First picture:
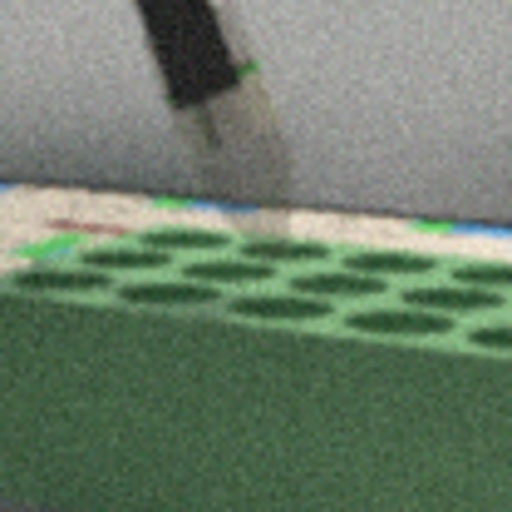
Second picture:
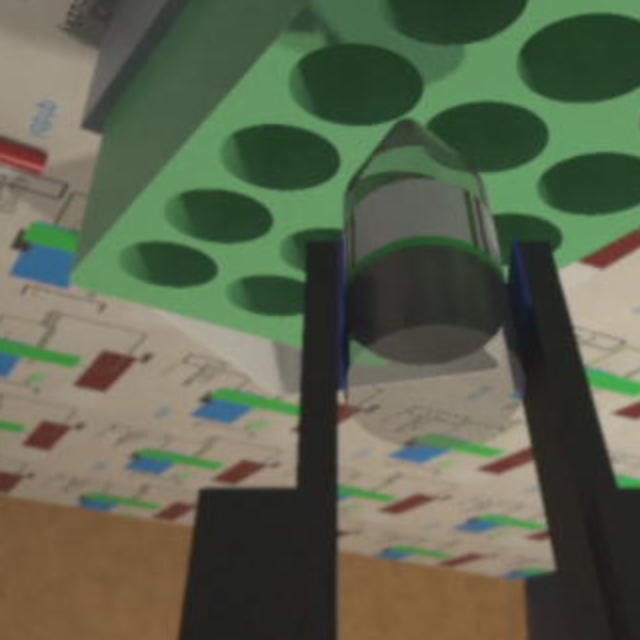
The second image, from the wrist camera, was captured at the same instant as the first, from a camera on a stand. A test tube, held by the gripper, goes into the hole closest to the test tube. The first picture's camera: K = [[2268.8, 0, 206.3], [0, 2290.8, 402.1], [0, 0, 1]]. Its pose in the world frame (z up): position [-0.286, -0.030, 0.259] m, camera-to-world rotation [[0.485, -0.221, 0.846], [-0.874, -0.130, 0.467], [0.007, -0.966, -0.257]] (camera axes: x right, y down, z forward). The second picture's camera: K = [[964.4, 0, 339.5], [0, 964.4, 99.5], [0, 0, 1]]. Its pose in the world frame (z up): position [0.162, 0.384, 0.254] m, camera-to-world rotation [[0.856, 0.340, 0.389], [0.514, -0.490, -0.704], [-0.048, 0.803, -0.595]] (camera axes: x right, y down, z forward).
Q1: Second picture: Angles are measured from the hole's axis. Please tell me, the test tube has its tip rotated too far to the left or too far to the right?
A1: Too far to the left.
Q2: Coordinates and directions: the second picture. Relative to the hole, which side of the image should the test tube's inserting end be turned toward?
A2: Right
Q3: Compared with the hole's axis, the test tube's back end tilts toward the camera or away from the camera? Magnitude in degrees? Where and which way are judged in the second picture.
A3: Toward, 21 degrees
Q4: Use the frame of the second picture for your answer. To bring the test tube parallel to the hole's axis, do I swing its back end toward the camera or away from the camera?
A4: Away
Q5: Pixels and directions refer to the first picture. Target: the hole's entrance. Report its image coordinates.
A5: [281, 307]
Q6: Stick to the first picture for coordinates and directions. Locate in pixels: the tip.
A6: [277, 257]
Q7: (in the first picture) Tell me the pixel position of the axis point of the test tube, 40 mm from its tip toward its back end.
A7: [225, 118]
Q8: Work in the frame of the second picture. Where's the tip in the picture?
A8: [407, 131]
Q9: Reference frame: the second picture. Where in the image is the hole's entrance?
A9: [355, 87]
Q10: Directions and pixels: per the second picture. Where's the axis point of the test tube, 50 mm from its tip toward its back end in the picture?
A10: [425, 302]
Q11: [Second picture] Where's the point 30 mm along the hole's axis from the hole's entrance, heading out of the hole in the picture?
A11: [349, 207]
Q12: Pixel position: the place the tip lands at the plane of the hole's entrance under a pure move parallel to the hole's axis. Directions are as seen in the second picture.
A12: [407, 87]
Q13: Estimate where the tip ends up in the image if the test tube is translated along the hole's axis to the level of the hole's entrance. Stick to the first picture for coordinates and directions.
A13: [276, 298]
